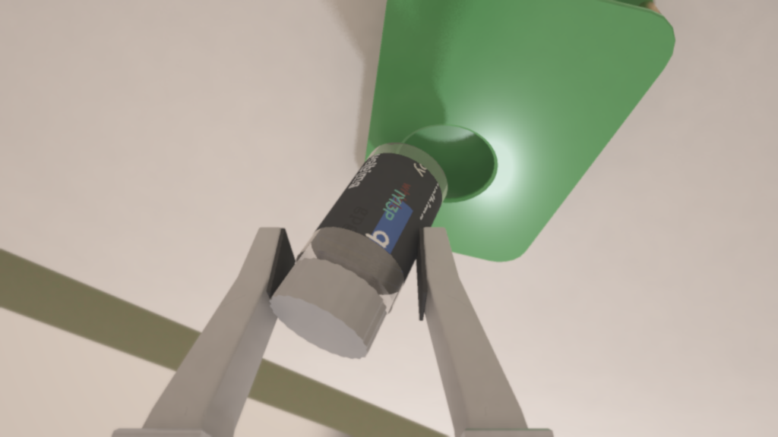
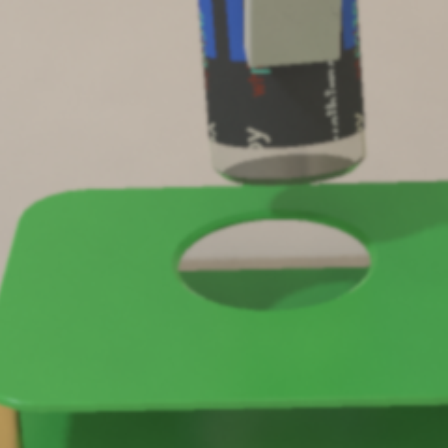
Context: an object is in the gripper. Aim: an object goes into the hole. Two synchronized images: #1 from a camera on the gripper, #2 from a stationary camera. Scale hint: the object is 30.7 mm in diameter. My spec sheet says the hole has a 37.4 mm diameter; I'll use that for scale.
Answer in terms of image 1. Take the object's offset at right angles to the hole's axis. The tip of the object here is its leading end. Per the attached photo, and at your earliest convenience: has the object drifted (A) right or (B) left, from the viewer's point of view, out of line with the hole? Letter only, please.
B
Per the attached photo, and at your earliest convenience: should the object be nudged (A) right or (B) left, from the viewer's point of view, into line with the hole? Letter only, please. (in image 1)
A
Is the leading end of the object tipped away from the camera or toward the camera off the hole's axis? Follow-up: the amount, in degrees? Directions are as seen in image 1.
toward, 1°
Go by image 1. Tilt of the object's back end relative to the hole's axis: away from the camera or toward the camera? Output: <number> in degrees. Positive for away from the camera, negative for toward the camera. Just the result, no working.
1
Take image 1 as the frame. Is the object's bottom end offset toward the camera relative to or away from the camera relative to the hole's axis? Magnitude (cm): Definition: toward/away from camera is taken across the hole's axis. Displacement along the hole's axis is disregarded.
toward, 0.46 cm
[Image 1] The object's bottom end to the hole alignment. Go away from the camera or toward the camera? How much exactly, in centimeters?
away, 0.46 cm
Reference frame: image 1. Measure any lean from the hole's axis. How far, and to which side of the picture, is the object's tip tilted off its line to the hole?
14° to the right
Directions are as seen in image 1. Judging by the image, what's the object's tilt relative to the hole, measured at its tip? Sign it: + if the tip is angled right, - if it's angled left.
14°
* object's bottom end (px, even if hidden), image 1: (408, 174)
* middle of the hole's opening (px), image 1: (444, 167)
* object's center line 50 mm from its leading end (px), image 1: (343, 285)
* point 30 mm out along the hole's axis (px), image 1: (437, 225)
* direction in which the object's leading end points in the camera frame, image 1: [0.40, -0.70, 0.60]
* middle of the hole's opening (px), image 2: (274, 257)
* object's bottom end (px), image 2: (289, 169)
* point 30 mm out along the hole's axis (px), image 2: (268, 117)
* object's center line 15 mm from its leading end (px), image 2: (284, 94)
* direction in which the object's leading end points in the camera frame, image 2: [0.07, 0.97, 0.21]
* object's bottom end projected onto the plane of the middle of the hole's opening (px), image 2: (291, 224)
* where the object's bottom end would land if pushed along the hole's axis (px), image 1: (412, 153)
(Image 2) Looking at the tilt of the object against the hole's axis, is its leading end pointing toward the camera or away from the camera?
toward
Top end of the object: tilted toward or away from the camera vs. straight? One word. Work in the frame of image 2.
away
